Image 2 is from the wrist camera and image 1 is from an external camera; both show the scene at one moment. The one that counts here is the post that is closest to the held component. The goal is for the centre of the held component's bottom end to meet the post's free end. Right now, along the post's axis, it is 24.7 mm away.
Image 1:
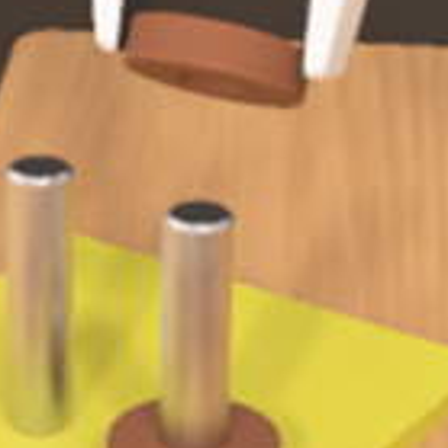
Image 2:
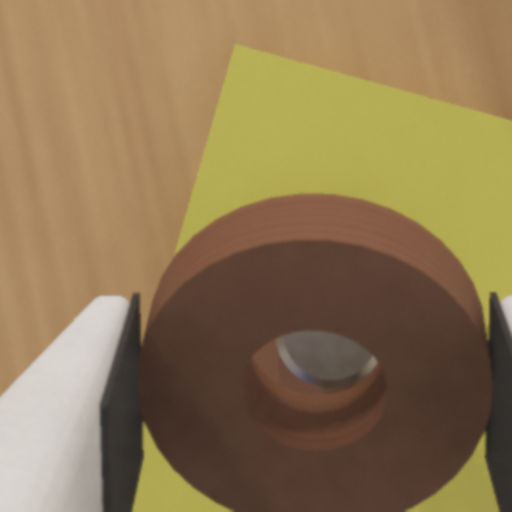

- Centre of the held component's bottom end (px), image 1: (212, 84)
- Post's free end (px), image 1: (199, 212)
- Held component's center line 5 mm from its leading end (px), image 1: (219, 56)
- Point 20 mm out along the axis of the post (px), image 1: (201, 107)
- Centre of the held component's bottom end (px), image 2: (317, 338)
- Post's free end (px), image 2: (331, 330)
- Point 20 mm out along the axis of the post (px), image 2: (335, 339)
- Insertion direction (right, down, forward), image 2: [-0.01, 0.14, 0.99]
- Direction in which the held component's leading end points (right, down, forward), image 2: [0.04, -0.42, 0.91]
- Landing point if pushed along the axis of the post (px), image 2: (313, 328)
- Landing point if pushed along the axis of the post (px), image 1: (209, 215)

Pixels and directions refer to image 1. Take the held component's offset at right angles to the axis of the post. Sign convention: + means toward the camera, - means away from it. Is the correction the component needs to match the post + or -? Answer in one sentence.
The correction is -.

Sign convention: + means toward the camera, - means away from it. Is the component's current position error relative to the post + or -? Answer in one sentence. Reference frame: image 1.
The error is +.

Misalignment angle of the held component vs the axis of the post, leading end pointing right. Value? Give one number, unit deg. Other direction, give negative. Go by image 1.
-12

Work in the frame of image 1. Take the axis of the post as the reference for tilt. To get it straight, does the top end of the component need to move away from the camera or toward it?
Toward
